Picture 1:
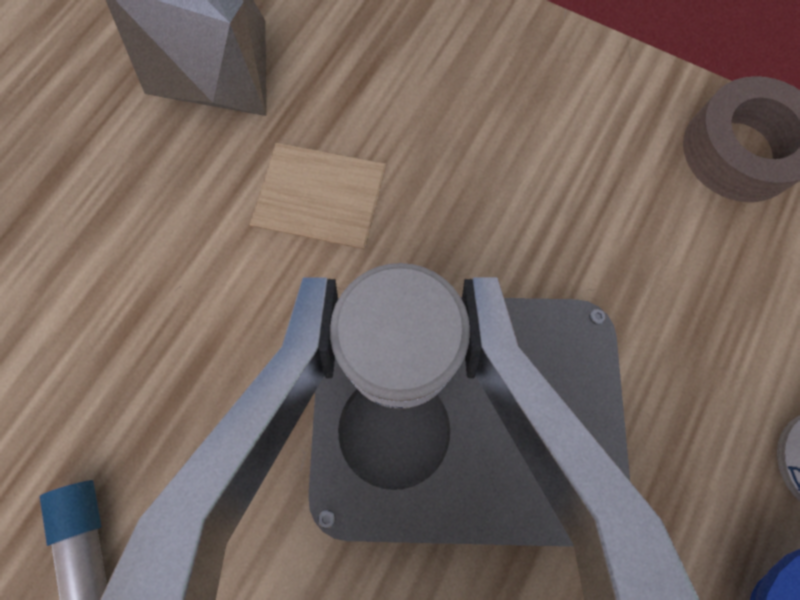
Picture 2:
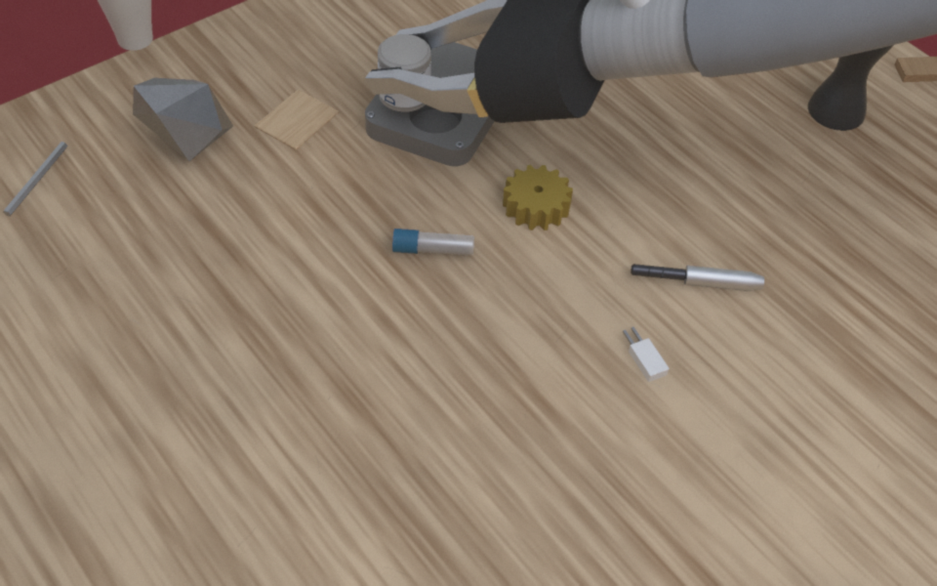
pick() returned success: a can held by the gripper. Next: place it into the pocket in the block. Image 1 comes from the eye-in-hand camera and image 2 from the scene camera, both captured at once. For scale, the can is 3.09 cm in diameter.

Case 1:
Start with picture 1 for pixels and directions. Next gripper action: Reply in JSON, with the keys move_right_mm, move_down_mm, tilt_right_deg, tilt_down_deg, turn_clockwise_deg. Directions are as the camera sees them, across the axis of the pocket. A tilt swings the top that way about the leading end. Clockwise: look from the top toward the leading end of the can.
{"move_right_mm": -1.6, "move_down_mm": 21.0, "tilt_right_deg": 0, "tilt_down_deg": 0, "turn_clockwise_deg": 0}
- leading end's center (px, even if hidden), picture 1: (399, 354)
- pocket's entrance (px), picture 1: (394, 430)
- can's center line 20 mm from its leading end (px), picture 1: (399, 341)
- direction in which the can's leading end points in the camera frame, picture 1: [0.00, 0.27, 0.96]
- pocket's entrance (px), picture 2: (435, 114)
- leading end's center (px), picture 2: (404, 96)
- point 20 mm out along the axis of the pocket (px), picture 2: (436, 89)
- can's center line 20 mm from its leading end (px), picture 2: (404, 70)
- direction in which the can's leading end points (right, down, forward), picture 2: [-0.03, 0.61, 0.79]
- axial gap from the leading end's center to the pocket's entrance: 5.1 mm
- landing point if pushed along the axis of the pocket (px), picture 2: (404, 102)
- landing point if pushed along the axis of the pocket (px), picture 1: (399, 357)
